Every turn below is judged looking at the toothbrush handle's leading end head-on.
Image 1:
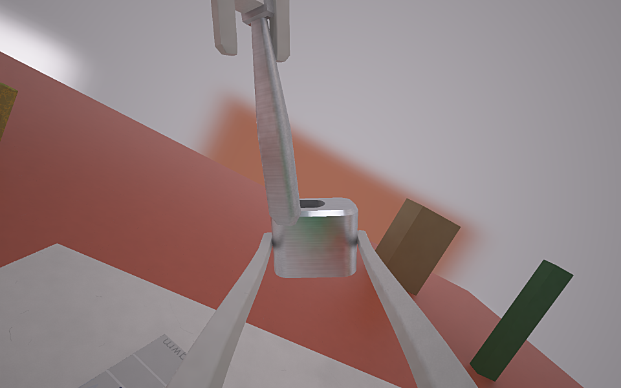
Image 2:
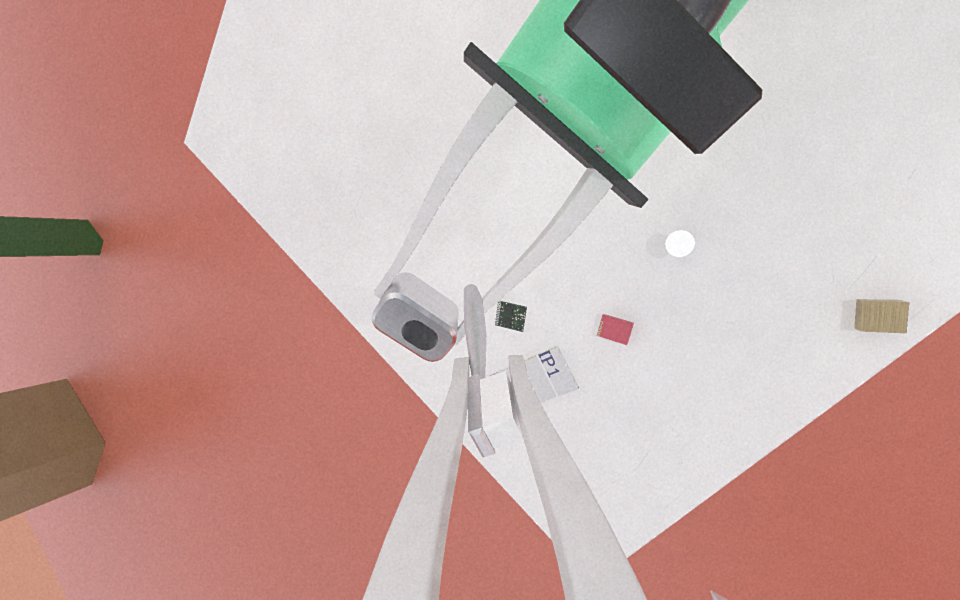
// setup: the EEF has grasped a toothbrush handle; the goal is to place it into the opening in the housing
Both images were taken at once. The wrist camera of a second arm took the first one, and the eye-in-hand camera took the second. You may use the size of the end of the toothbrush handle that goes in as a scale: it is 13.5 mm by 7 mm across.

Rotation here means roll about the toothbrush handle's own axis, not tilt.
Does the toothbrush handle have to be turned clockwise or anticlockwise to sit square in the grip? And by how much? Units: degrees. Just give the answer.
19° anticlockwise
